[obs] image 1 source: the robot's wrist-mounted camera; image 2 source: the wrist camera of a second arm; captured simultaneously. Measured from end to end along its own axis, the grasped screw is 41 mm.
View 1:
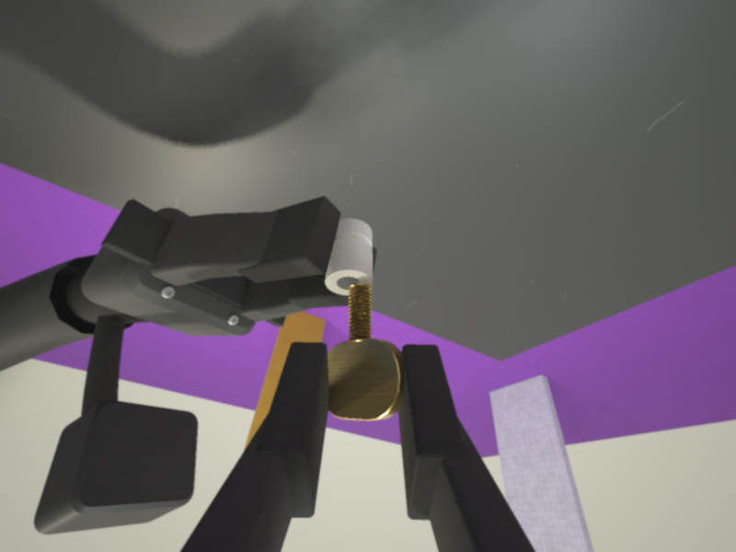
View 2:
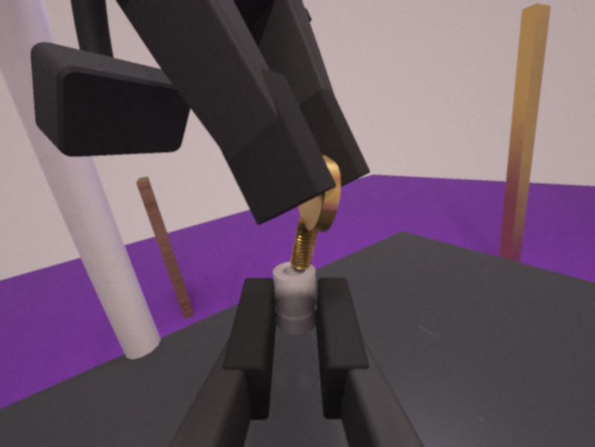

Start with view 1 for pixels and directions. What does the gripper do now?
Tilt the grasped screw's back end 14 degrees toward the viewer, pivoting on its tip. Move the grasped screw 3.7 mm to the left. Then slide it straight in.
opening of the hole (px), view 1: (349, 283)
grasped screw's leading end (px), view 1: (360, 286)
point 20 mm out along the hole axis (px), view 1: (346, 339)
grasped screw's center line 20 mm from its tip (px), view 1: (360, 347)
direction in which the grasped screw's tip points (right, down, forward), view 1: [-0.01, -0.94, 0.34]
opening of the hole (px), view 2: (294, 270)
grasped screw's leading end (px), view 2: (300, 264)
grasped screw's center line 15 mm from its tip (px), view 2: (307, 229)
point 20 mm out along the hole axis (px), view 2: (291, 218)
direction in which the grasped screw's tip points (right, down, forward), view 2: [-0.18, 0.90, 0.39]
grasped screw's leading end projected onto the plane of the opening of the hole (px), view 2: (300, 266)
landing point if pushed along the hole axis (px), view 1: (360, 284)
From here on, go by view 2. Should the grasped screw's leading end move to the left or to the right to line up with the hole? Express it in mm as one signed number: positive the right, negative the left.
-2.3
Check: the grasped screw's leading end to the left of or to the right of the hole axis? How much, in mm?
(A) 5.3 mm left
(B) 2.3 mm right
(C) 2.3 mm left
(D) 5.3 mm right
B
